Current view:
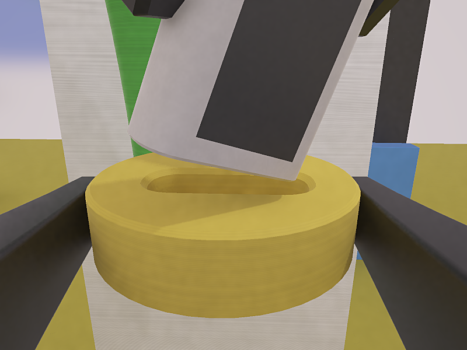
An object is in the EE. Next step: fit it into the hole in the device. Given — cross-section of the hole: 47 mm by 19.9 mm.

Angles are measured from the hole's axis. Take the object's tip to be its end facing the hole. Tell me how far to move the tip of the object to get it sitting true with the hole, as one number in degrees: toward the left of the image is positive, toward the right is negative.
-21°
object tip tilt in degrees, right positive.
-21
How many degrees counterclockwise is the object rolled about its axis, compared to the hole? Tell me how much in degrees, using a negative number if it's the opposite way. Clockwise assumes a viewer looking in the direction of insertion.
38
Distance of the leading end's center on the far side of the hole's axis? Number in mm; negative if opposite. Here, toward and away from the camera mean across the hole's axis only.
-20
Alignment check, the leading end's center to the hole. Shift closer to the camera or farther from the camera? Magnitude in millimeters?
Farther, 20 mm
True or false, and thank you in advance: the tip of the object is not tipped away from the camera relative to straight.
True
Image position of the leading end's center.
[221, 160]
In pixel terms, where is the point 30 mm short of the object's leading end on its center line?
[271, 26]
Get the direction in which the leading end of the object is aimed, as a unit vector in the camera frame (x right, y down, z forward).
[-0.35, 0.91, 0.21]
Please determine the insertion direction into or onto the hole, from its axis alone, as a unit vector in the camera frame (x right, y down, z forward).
[0.00, 0.95, 0.31]
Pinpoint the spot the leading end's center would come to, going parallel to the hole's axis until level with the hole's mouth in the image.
[221, 207]
